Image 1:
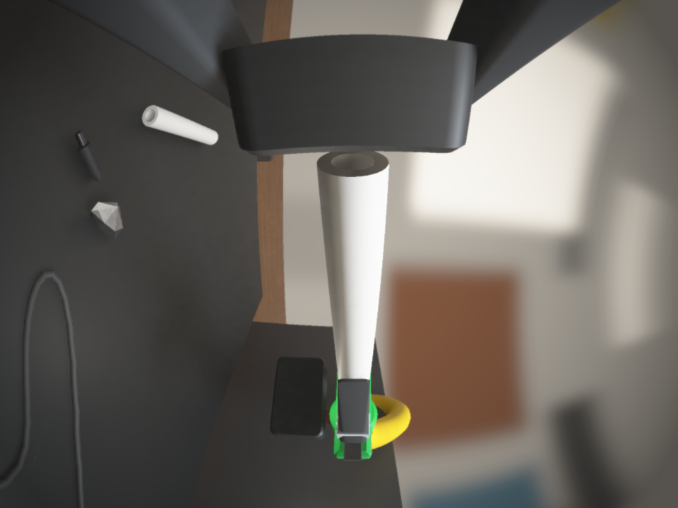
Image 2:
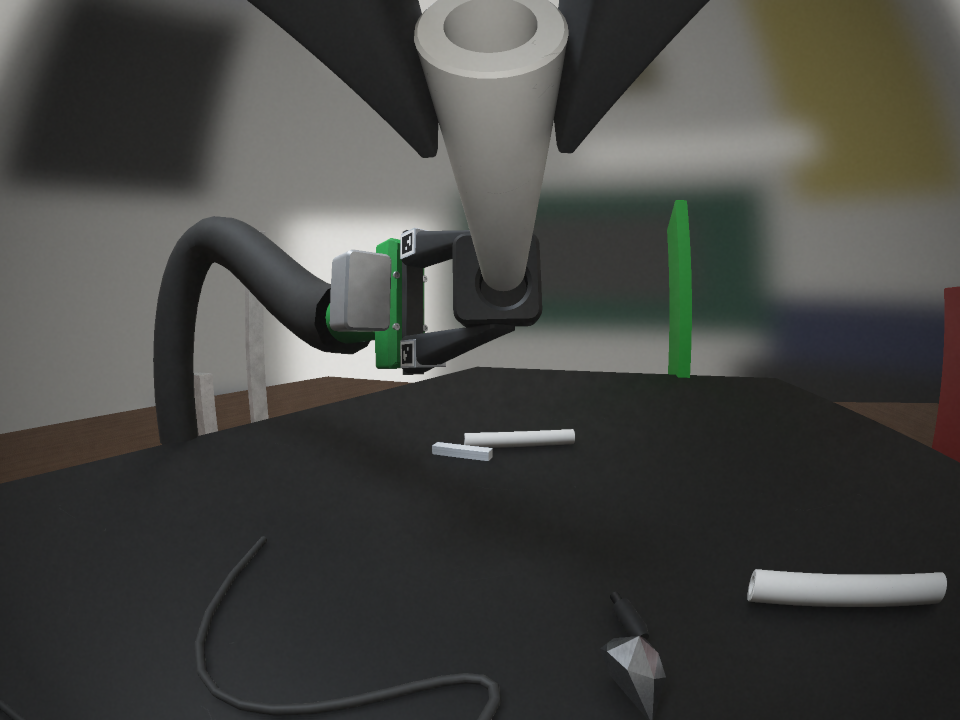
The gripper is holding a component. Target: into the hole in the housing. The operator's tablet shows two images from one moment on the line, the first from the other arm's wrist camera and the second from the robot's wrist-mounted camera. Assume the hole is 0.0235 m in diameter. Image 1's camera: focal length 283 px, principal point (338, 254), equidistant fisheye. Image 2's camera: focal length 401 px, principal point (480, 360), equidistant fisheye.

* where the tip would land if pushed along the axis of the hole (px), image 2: (503, 275)
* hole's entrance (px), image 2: (503, 282)
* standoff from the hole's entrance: 11.9 mm
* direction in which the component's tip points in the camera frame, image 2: [0.07, 0.01, 1.00]
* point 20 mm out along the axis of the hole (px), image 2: (503, 272)
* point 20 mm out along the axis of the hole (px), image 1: (342, 186)
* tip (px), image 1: (352, 161)
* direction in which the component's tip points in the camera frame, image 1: [-0.04, -0.74, -0.67]
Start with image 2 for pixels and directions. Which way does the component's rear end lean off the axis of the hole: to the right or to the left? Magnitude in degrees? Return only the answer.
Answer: 0 deg
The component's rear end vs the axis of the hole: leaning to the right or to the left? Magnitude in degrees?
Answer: 0 deg
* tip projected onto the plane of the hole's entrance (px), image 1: (351, 119)
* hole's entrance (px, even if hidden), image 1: (339, 119)
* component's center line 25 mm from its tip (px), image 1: (353, 233)
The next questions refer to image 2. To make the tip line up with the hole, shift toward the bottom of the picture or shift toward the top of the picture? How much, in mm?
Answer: 3.2 mm down
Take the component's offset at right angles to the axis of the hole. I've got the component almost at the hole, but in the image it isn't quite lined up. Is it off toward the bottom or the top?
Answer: top
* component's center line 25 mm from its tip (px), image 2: (502, 255)
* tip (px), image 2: (503, 269)
